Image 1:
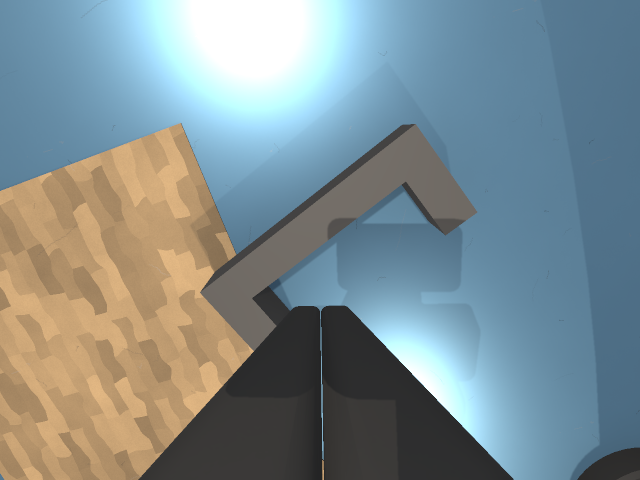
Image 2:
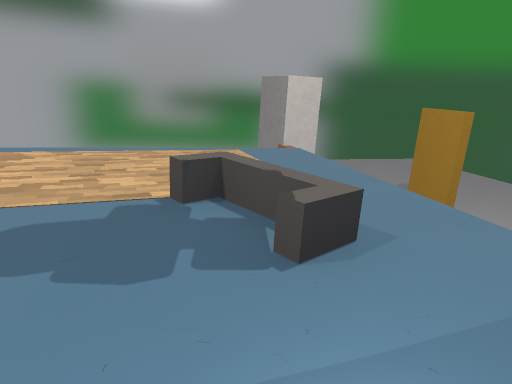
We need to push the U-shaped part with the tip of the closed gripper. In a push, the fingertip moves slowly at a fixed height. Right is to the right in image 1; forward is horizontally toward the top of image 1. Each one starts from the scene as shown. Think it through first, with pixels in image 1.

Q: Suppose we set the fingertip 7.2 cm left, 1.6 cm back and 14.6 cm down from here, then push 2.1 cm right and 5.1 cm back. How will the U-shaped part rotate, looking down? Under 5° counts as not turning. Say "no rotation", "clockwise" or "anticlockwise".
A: Center of mass: (324, 233)
Path: (193, 235) to (234, 317)
Looking along the push, its line passes 7.1 cm right of the center of mass.
Pushing on the right turns it counterclockwise.
Answer: anticlockwise

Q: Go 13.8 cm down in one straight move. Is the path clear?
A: Path of the gripper's tip: (320, 321) to (318, 210)
Height above the table: 15.8 cm to 2.0 cm
After 12.5 cm, a finger hits the U-shaped part at (321, 222).
Answer: No.

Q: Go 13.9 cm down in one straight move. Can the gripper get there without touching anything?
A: Path of the gripper's tip: (320, 321) to (318, 209)
Height above the table: 15.8 cm to 1.9 cm
After 12.4 cm, a finger hits the U-shaped part at (321, 222).
Answer: No.

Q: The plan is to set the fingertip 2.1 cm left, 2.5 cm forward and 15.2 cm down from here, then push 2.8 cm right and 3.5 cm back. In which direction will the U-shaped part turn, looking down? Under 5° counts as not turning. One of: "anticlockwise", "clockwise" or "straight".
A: Center of mass: (324, 233)
Path: (280, 161) to (329, 222)
Looking along the push, its line passes 0.5 cm left of the center of mass.
Pushing on the left turns it clockwise.
Answer: clockwise

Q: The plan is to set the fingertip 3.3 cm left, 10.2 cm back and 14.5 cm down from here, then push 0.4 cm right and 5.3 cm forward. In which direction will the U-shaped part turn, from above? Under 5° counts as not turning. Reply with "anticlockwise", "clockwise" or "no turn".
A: Center of mass: (324, 233)
Path: (265, 368) to (270, 289)
Looking along the push, its line passes 2.9 cm left of the center of mass.
Pushing on the left turns it clockwise.
Answer: clockwise
